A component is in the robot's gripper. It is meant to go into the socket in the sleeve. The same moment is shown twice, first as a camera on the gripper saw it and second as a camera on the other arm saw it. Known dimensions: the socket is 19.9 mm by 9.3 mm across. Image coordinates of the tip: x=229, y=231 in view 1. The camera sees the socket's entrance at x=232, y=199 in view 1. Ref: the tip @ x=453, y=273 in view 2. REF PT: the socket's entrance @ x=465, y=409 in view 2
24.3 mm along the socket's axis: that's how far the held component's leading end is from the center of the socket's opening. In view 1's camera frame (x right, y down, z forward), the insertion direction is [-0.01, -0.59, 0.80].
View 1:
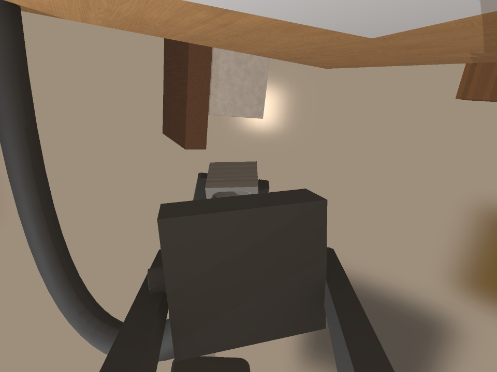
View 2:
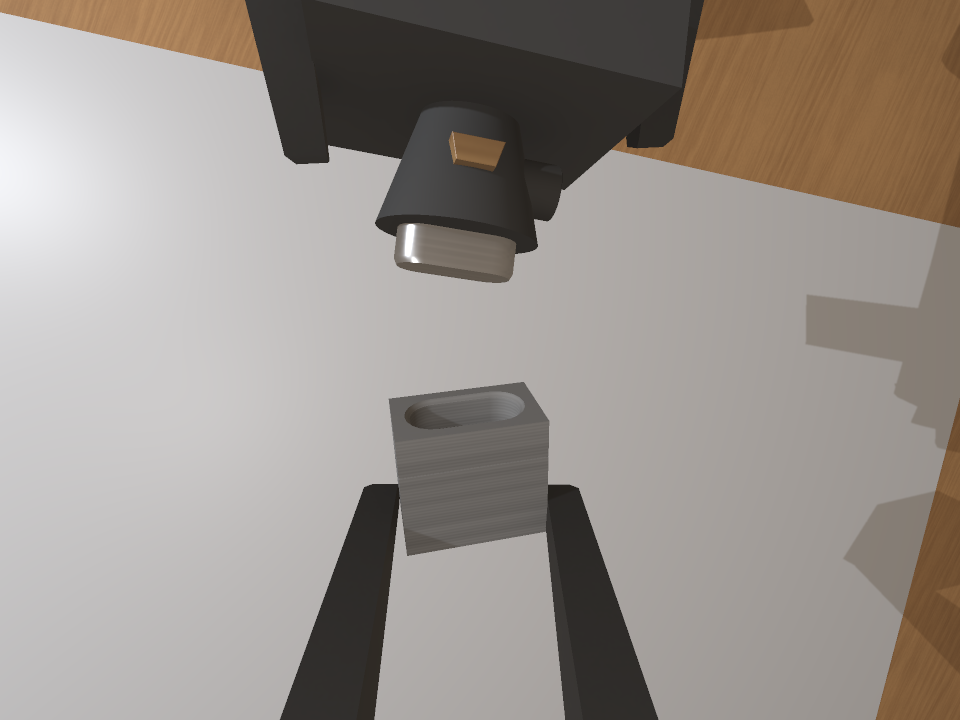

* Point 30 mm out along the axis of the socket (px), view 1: x=230, y=244
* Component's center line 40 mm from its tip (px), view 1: x=250, y=279
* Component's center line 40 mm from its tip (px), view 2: x=481, y=32
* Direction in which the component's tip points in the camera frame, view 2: [-0.11, 0.99, -0.03]
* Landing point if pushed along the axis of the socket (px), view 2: x=460, y=404
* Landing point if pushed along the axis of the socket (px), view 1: x=231, y=196
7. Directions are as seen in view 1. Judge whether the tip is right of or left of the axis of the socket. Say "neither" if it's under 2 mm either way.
neither
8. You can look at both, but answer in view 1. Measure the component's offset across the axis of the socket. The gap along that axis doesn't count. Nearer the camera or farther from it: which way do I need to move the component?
Farther from it.
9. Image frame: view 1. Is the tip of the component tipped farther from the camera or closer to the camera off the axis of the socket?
Farther
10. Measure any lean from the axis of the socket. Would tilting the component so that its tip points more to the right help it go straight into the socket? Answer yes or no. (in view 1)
yes
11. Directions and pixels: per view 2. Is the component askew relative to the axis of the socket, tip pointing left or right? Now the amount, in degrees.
Left, 9°
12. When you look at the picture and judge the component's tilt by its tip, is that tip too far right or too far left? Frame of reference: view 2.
The tip is too far left.
